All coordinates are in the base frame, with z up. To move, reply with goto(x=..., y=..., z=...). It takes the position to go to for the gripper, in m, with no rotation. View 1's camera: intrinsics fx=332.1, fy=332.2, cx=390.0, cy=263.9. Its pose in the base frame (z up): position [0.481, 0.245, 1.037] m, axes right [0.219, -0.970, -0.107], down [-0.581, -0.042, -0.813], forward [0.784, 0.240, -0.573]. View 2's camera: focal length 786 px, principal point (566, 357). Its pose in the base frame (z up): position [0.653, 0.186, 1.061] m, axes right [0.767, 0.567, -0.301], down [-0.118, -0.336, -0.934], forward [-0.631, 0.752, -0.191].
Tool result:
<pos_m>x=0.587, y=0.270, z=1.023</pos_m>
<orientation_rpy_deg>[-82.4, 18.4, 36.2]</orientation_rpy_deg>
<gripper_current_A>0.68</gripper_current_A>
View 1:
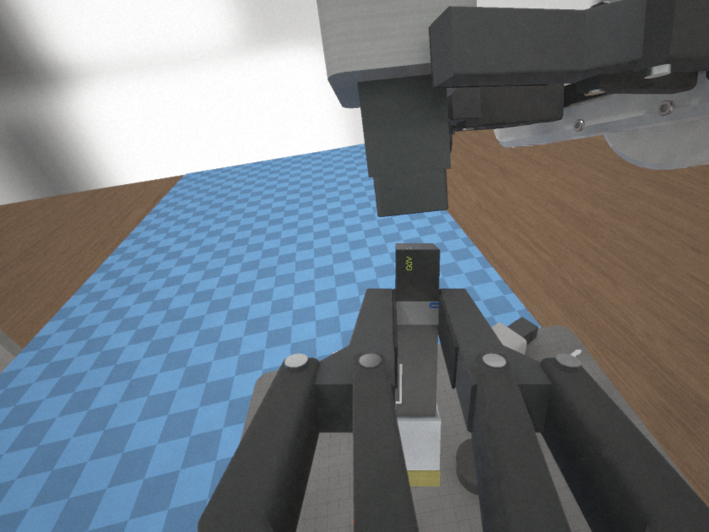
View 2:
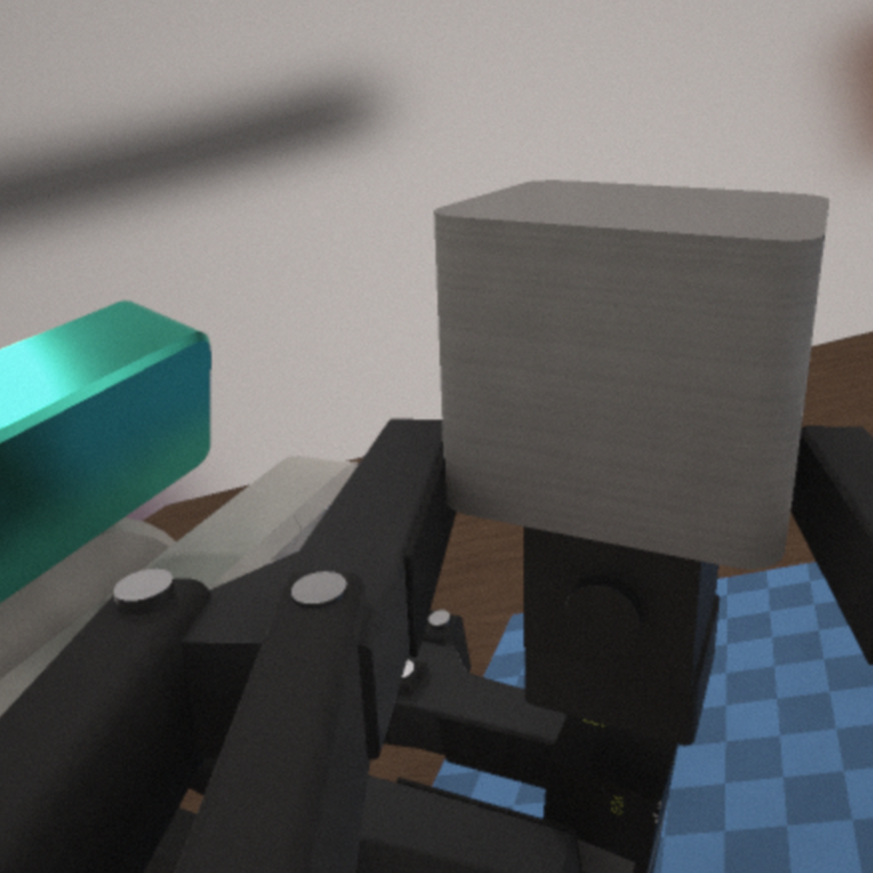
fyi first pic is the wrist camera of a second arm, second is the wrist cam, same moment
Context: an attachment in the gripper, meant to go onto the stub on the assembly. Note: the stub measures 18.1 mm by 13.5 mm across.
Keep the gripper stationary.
goto(x=0.587, y=0.270, z=1.023)
